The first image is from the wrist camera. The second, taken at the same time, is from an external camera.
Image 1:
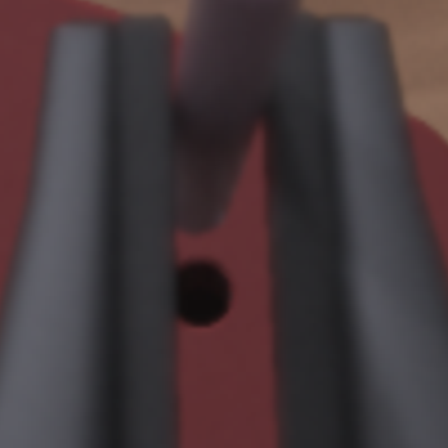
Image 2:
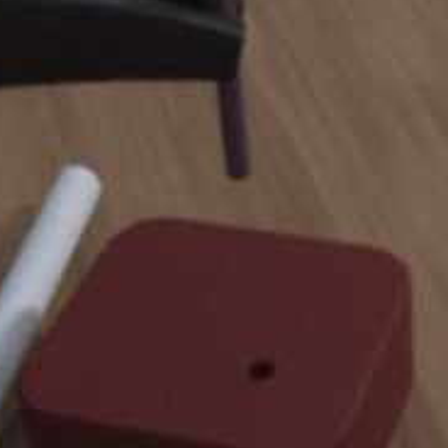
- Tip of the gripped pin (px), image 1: [194, 200]
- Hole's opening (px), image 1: [200, 294]
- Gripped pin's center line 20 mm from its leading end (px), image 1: [213, 125]
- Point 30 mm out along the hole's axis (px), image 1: [200, 228]
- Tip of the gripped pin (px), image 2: [238, 174]
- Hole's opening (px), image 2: [259, 370]
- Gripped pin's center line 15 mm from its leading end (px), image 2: [230, 93]
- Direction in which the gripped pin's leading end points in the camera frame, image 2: [0.04, 0.70, 0.71]
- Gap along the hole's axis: 41 mm
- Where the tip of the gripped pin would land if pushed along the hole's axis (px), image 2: [258, 368]
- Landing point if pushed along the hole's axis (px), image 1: [195, 296]
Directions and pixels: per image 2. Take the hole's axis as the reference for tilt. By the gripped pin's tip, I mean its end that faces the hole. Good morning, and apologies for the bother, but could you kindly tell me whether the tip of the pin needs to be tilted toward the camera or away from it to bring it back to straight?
Toward
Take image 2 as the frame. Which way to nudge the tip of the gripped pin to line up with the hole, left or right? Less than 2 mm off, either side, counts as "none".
none
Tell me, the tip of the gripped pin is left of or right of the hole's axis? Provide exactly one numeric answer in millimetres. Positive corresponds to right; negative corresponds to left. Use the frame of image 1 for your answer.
0
